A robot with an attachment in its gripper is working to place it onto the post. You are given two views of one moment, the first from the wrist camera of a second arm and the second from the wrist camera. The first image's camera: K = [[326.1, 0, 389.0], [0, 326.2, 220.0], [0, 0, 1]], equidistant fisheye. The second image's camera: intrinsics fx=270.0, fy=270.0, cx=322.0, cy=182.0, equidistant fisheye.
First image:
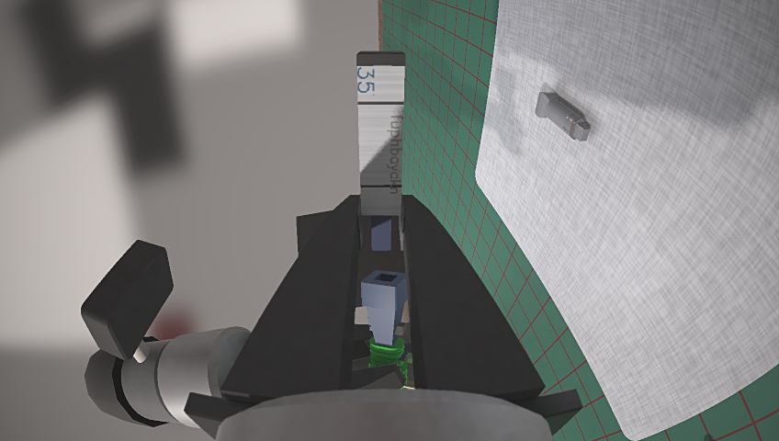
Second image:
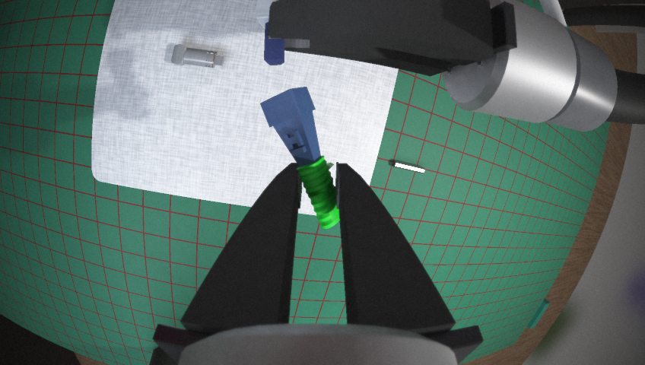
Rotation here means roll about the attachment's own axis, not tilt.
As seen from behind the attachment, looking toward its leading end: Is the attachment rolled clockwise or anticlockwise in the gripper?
Anticlockwise
